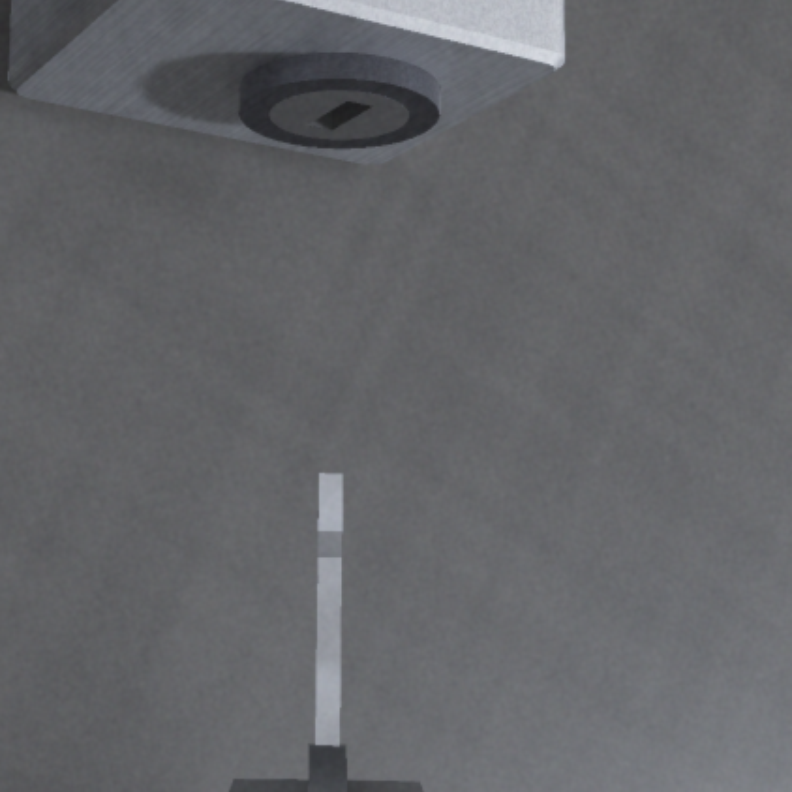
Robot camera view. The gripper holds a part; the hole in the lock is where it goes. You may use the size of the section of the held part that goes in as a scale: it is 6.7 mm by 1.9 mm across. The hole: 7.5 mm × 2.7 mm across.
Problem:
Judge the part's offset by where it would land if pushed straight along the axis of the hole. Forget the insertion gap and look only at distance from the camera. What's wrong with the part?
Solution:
Too close to the camera.
